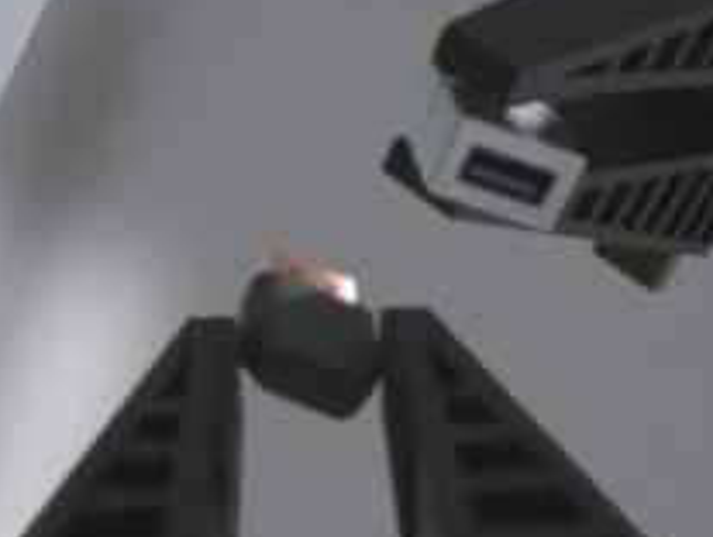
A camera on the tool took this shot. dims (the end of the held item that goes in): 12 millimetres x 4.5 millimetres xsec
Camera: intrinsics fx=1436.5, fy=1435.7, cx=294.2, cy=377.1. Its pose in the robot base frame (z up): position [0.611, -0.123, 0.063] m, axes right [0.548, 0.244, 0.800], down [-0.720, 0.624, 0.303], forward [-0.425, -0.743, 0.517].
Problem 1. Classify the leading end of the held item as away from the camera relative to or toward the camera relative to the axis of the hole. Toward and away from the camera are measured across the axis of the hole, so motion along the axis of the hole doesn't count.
Away

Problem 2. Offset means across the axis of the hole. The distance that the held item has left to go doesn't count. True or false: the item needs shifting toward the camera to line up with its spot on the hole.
True

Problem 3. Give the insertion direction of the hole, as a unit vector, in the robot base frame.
[-0.01, -0.98, 0.19]

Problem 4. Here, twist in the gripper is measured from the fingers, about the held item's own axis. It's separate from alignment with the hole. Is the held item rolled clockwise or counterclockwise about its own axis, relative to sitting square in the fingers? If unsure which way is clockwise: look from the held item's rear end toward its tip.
Clockwise

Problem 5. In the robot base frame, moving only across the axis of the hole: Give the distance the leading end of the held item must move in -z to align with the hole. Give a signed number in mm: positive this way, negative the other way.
-16.7

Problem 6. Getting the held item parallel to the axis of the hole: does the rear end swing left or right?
Right

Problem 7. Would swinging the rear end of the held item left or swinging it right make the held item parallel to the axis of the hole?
Right

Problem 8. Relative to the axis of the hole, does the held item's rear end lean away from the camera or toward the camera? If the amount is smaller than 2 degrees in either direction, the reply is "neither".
Toward

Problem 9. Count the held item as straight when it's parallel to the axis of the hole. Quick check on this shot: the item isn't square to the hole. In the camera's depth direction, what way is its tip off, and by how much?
Away from the camera, 8°

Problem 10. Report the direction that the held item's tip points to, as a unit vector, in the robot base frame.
[-0.07, -0.94, 0.32]
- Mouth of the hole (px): [507, 176]
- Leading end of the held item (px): [305, 278]
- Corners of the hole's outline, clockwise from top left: [474, 147], [555, 175], [539, 205], [458, 178]
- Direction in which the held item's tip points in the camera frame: [-0.01, -0.44, 0.90]
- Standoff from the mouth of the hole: 5.5 mm
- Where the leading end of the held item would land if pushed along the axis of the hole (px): [302, 258]
